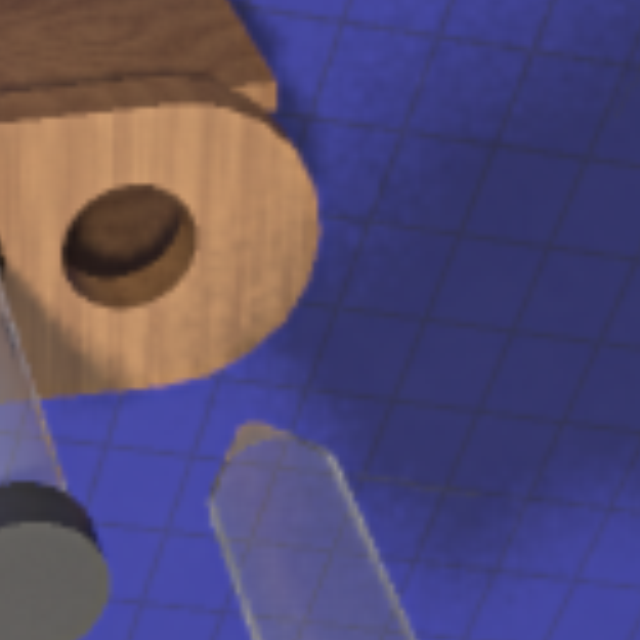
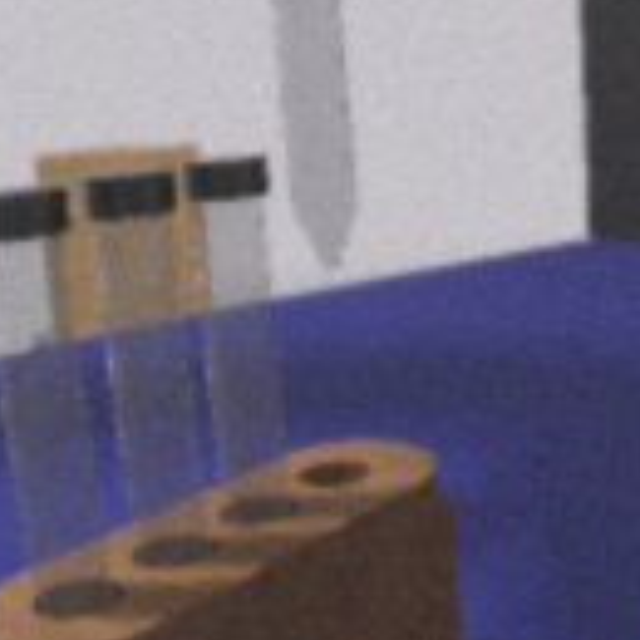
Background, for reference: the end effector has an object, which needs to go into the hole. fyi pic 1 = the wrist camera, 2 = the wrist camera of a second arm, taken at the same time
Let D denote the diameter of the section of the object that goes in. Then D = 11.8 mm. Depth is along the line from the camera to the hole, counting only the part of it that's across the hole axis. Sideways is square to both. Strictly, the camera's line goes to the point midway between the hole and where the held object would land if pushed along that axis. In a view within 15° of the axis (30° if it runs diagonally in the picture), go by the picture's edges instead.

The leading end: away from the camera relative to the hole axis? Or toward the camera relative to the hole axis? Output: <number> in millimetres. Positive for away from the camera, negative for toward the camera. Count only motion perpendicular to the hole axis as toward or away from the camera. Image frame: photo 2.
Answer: 2.7
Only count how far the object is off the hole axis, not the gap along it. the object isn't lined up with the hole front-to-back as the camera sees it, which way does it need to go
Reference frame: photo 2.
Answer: forward, toward the camera
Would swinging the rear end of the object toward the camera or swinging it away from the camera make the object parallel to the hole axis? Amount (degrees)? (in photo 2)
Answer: Away, 1°
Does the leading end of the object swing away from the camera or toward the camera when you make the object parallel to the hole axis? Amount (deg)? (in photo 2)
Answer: Toward, 1°
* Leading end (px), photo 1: (252, 435)
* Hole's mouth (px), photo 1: (129, 247)
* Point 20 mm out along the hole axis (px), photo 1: (168, 340)
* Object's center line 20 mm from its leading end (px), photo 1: (298, 554)
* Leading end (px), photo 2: (332, 265)
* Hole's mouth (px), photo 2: (333, 473)
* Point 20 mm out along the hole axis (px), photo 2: (323, 368)
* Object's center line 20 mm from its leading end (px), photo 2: (320, 154)
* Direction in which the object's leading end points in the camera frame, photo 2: [0.08, 0.96, 0.26]
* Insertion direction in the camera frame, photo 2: [0.04, 0.97, 0.23]
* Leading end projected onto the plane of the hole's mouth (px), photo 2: (349, 467)
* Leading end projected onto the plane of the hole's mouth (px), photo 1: (167, 248)
